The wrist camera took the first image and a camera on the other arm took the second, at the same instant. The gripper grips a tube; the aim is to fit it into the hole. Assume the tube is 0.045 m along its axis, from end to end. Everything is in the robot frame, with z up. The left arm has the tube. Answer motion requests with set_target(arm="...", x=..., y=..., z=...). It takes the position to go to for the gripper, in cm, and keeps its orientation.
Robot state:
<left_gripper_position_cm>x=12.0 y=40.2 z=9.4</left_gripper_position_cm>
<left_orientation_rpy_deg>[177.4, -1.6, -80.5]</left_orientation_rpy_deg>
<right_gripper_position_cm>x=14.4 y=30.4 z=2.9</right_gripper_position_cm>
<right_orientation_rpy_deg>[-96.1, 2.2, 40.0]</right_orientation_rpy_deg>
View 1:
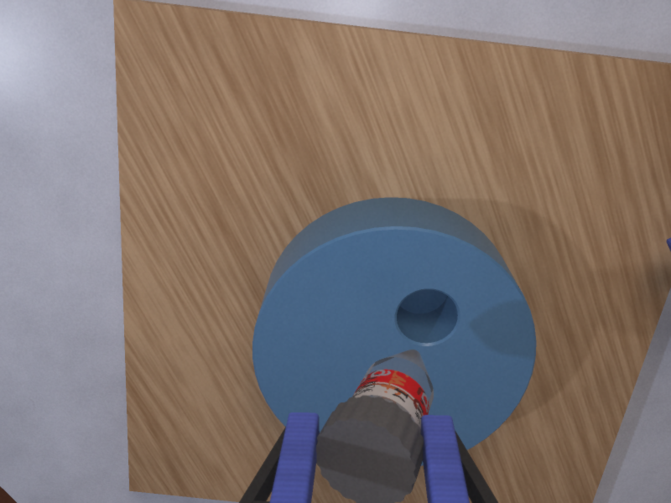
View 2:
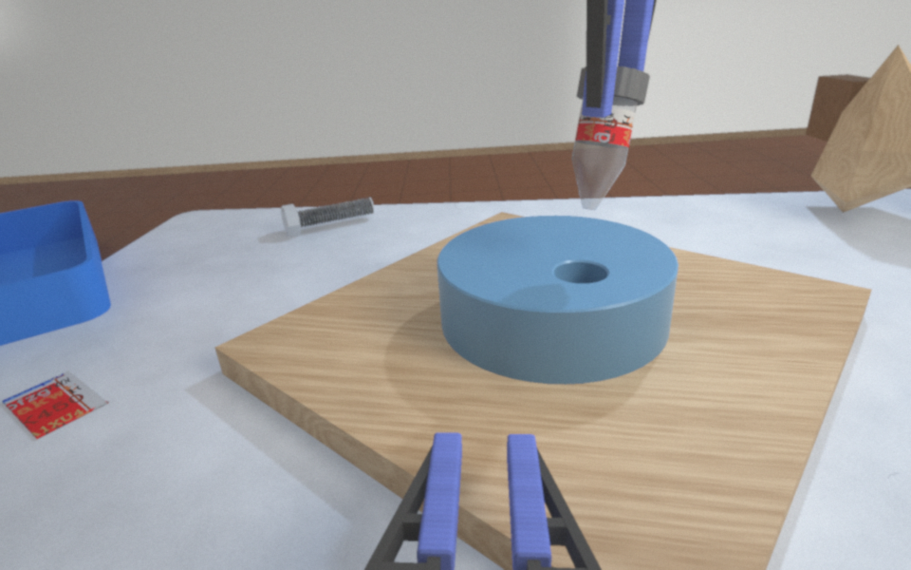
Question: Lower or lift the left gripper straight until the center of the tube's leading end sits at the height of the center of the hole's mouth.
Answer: set_target(arm="left", x=12.0, y=40.2, z=7.3)

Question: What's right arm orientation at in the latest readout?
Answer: [-96.1, 2.2, 40.0]

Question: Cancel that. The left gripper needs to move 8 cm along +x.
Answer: set_target(arm="left", x=20.0, y=40.2, z=9.4)
